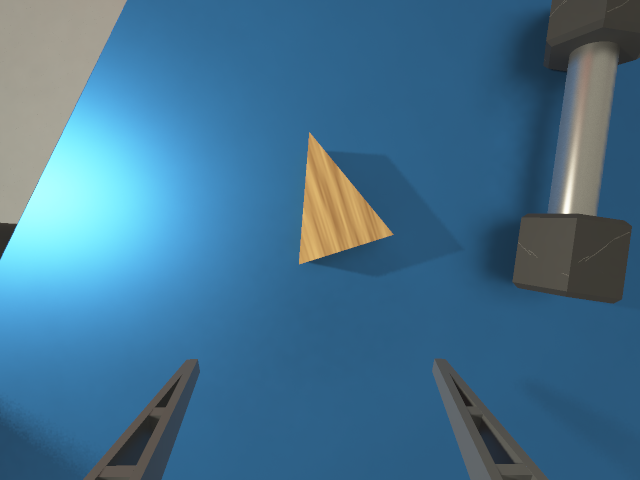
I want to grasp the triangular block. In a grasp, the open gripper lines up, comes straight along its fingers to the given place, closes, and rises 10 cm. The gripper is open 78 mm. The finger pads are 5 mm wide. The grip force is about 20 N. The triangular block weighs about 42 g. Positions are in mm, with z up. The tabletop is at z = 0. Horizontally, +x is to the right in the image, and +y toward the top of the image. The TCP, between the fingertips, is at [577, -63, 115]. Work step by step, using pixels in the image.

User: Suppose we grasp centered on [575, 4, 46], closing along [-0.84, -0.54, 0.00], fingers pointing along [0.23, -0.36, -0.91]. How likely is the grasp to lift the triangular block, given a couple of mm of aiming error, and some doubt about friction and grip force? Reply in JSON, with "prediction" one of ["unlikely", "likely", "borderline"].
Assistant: Open fingertips: [250, 232] and [374, 153]
Their height above the table: 46 mm
Way in: clear.
Between the pads: nothing. They close 8 mm short of it.
Answer: {"prediction": "unlikely"}
